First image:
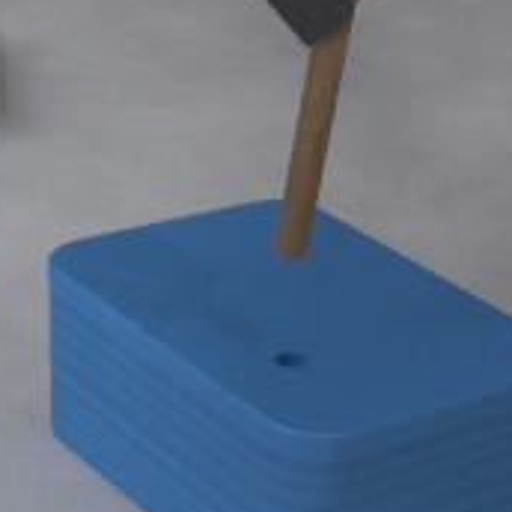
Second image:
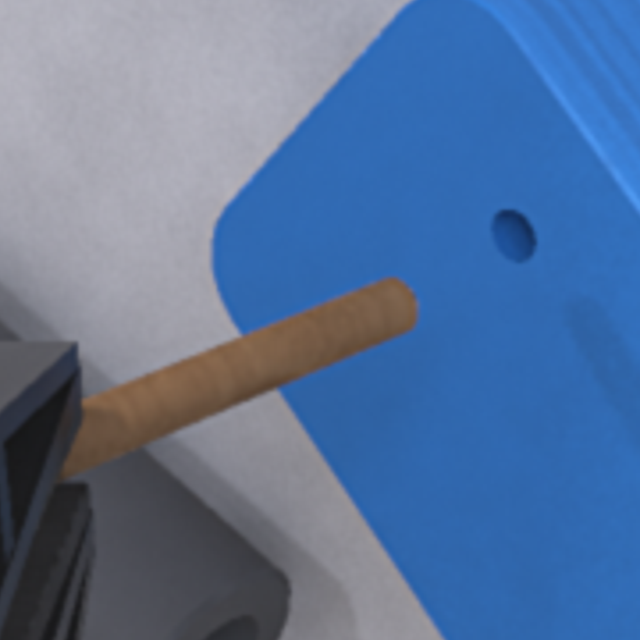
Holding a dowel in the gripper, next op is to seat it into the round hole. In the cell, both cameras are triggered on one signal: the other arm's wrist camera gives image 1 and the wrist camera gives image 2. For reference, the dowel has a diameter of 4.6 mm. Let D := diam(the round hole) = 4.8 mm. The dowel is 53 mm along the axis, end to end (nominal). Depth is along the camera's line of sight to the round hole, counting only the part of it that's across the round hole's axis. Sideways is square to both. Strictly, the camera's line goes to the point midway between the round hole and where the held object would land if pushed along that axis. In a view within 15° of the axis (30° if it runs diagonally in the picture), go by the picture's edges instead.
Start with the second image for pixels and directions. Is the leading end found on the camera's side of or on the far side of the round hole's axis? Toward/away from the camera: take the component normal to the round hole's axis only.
camera's side

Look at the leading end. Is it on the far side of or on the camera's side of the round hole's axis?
camera's side

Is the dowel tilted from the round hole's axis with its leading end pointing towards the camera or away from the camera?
towards

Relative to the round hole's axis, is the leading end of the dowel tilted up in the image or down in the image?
down

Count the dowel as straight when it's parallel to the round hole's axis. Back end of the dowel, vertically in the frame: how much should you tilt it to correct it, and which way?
4°, down
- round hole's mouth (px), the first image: [291, 360]
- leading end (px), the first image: [289, 256]
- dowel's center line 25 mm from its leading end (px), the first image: [323, 78]
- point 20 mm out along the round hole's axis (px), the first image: [299, 226]
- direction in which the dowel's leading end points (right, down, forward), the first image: [-0.18, 0.81, 0.56]
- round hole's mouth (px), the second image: [513, 235]
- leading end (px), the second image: [405, 301]
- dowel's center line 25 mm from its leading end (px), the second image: [143, 410]
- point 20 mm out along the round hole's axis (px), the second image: [355, 316]
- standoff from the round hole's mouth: 15.5 mm
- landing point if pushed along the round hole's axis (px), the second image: [524, 239]
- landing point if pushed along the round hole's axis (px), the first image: [283, 359]
